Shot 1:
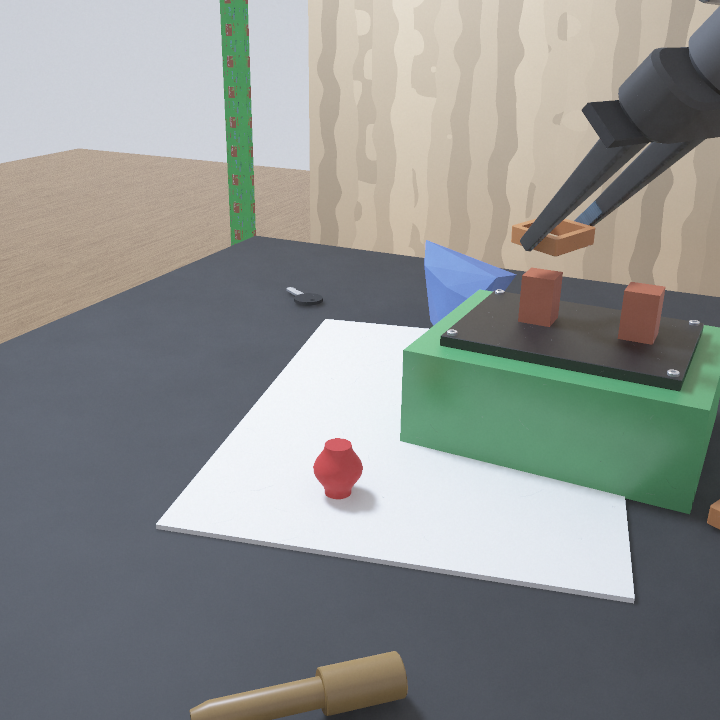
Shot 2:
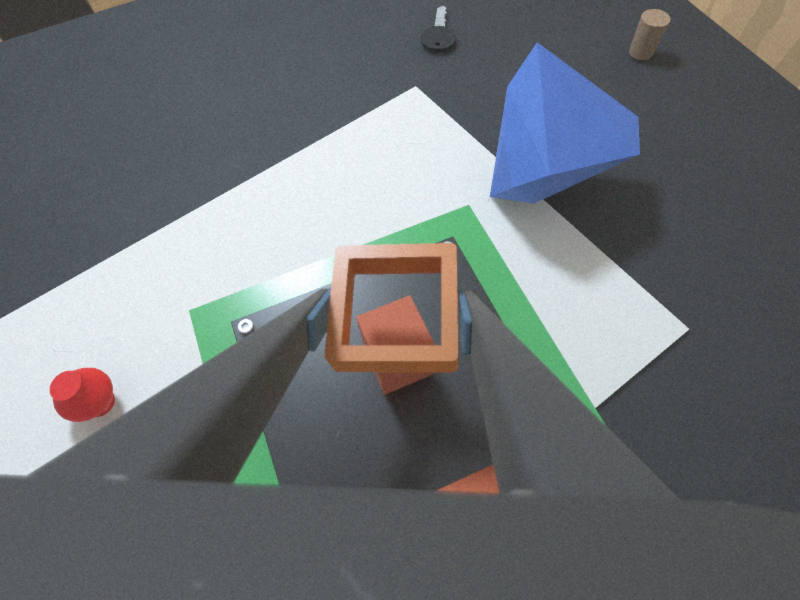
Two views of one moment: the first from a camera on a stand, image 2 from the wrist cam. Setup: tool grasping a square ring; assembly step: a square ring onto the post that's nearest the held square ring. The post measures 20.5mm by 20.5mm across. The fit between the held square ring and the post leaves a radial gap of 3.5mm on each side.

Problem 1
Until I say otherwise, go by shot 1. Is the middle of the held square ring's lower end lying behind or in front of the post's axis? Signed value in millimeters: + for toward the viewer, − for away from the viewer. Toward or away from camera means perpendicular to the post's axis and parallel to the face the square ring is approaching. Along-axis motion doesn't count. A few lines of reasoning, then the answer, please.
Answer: Shot 1: bottom at (552, 243), post at (542, 273)
Shot 2: bottom at (396, 314), post at (394, 330)
Let g be the gap along the axis, d the offset away from shot 1's camera, and s the offset to the right in shot 1
s ≈ 3.8 mm
In shot 1 it looks 19.1 mm out along the axis: 0.96 g + 0.28 d = 19.1
In shot 2 it looks 1.1 mm across the axis (right is positive): 0.86 d + 0.51 s = 1.1
Solving: g = 20.2 mm, d = -1.0 mm
Answer: 1.0
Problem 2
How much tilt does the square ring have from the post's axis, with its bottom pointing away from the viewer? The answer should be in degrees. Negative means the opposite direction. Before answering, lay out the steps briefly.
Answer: If it were straight, the square ring would be seen about 76° from end-on
It's seen about 72° from end-on
Its top leans 76 - 72 = 4° toward the viewer, so its bottom points away from the viewer
Answer: 4
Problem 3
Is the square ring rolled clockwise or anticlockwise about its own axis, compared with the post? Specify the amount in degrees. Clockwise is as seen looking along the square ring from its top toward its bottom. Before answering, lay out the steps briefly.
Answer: Across its bottom, its midline runs from (529, 236) to (575, 250)
Matched to the post, that would run from (523, 239) to (581, 247)
So it's rolled about 25° clockwise
Answer: clockwise, 25 degrees
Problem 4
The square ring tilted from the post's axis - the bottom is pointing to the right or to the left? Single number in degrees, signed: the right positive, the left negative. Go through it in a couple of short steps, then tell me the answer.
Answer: Bottom at (552, 243)
10 mm back along its center line: (553, 227)
If it were straight, that would be at (553, 227)
The difference has a component of 0.2 px to the left
At about 1.67 px/mm, that's 0.2 / 1.67 = 0.1 mm
Its top leans asin(0.1 / 10) = 1° that way, so its bottom points to the right
Answer: 1
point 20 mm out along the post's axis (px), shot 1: (545, 242)
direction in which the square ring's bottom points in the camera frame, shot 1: [0.02, 0.90, 0.44]
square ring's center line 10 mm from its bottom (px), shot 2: (392, 300)
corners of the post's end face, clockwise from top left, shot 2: (356, 316), (410, 295), (434, 344), (378, 368)
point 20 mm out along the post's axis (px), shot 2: (391, 304)
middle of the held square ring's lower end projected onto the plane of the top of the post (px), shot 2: (399, 339)
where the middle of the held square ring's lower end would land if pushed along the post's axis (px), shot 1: (548, 274)
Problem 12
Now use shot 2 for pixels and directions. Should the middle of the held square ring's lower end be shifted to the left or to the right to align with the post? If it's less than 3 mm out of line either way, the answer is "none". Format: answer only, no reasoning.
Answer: none
